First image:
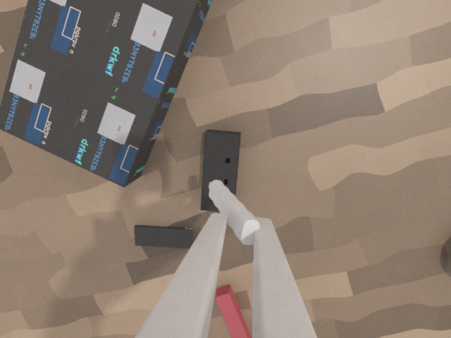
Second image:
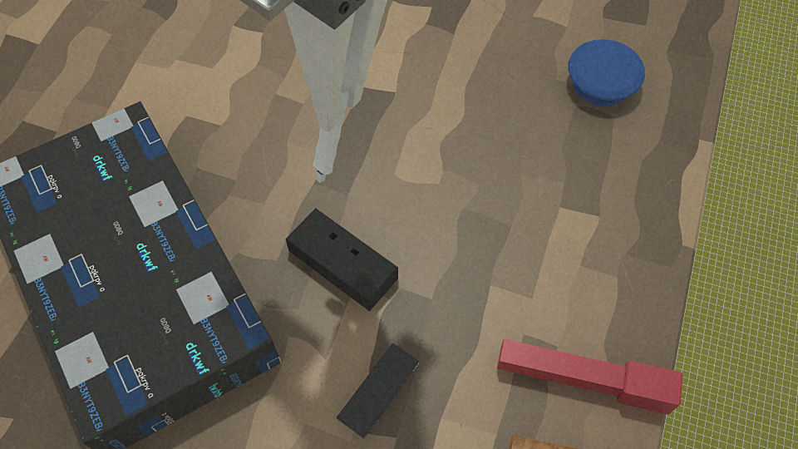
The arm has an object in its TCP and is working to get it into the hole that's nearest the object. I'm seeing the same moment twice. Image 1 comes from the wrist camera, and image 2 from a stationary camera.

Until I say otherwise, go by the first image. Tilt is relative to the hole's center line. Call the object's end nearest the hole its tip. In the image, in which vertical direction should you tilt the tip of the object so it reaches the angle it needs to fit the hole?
Down
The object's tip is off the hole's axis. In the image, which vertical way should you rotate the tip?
Down
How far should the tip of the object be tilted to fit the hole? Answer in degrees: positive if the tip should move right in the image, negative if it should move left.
+21°
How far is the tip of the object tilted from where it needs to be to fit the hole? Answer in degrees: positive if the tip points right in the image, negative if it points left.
-21°
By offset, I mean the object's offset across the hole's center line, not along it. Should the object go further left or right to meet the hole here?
right
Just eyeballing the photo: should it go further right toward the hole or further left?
It should go further right.
